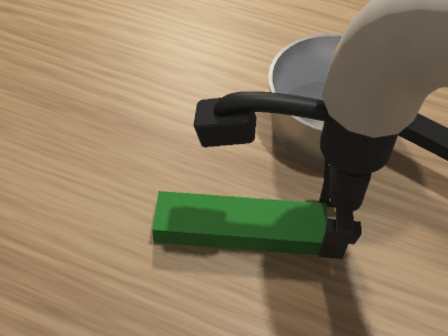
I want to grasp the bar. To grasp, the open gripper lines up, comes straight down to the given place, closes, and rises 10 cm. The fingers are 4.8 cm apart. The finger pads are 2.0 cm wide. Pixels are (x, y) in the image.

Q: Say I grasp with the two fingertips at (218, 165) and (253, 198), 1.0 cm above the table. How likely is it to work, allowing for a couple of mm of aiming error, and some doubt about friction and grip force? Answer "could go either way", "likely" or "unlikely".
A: unlikely
